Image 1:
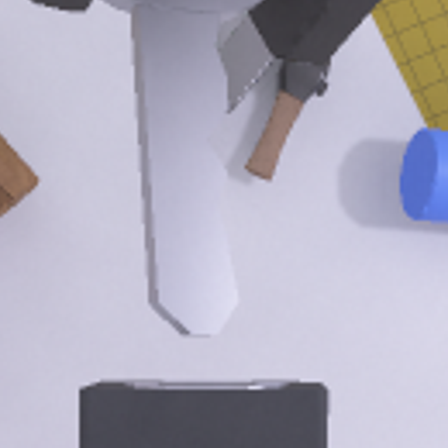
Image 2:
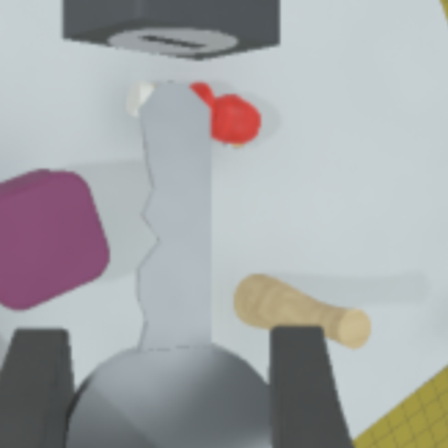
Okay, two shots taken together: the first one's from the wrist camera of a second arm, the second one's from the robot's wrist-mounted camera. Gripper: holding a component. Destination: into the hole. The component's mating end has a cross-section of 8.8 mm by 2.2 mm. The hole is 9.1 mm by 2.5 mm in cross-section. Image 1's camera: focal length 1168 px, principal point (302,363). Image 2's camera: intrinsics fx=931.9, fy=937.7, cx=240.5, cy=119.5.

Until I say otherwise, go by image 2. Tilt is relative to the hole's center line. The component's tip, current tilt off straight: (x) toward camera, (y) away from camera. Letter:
x

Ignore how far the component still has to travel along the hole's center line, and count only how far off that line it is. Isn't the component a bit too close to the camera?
No

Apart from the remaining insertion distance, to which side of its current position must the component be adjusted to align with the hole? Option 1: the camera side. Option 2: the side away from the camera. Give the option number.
1

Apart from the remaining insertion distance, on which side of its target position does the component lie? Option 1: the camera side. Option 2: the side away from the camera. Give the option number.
2
